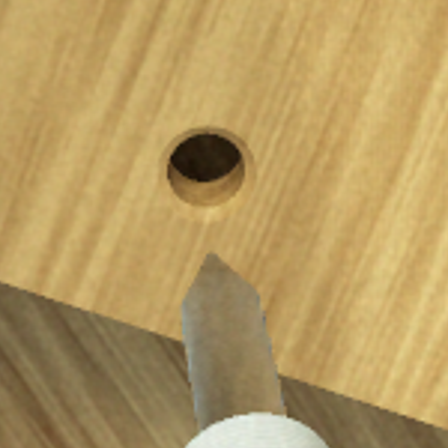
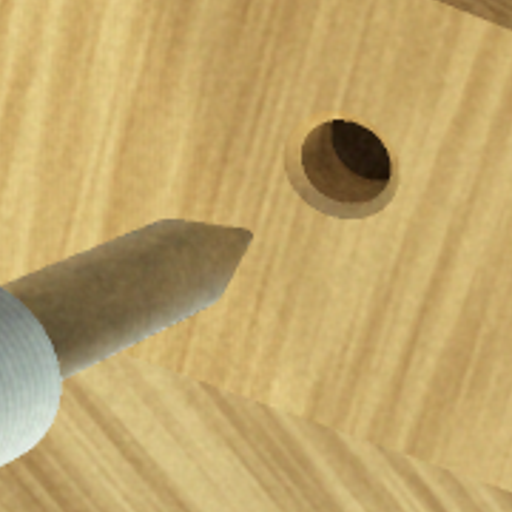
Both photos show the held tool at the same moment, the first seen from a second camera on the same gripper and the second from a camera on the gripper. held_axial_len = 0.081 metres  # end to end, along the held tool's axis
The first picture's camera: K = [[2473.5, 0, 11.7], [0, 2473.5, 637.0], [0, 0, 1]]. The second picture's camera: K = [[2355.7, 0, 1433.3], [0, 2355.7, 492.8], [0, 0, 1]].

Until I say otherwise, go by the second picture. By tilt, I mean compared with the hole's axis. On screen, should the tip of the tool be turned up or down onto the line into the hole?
up
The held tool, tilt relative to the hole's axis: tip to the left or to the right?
right
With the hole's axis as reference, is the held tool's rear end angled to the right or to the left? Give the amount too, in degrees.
left, 3 deg
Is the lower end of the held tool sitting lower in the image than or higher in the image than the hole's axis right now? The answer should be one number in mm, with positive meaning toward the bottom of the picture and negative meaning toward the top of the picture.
-0.1
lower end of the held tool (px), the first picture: (211,257)
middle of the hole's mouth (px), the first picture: (206,174)
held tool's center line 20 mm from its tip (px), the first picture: (238,401)
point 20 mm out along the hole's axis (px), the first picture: (211,276)
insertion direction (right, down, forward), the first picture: [0.05, -0.50, 0.86]
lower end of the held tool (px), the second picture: (246,235)
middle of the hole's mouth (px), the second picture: (341,165)
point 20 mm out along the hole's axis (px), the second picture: (223,256)
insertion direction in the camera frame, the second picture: [-0.08, -0.39, 0.92]
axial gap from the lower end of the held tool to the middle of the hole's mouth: 16.3 mm
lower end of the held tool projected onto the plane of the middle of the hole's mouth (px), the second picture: (340,163)
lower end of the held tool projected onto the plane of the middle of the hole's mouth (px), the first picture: (207,176)
